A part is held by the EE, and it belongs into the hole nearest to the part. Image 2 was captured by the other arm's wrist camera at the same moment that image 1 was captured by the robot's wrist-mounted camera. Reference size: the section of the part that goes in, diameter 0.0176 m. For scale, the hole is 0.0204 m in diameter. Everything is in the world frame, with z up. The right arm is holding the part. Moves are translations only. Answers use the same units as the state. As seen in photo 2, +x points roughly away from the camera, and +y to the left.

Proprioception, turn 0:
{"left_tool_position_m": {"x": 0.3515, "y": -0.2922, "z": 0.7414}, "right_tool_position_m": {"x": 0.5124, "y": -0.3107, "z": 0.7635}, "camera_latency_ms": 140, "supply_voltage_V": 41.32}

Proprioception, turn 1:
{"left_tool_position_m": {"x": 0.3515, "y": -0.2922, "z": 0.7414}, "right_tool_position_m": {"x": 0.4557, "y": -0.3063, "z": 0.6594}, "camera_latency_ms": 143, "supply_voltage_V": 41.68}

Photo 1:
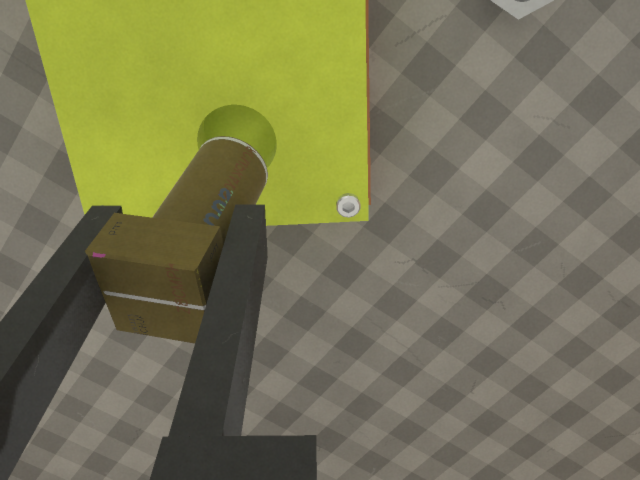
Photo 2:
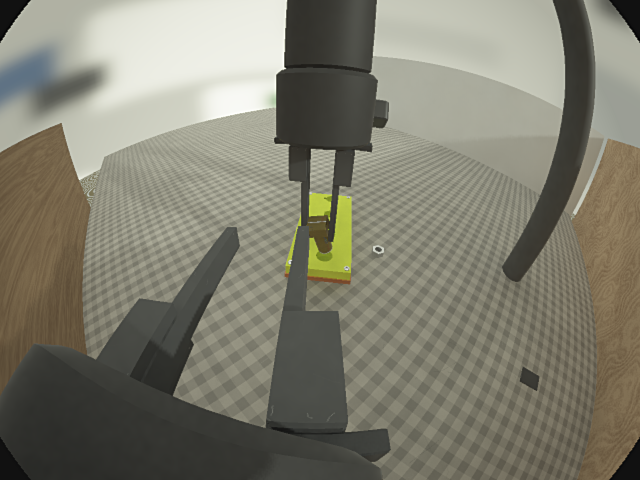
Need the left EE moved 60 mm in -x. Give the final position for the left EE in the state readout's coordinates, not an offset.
{"x": 0.2915, "y": -0.2922, "z": 0.7414}

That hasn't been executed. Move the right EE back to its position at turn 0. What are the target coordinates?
{"x": 0.5124, "y": -0.3107, "z": 0.7635}
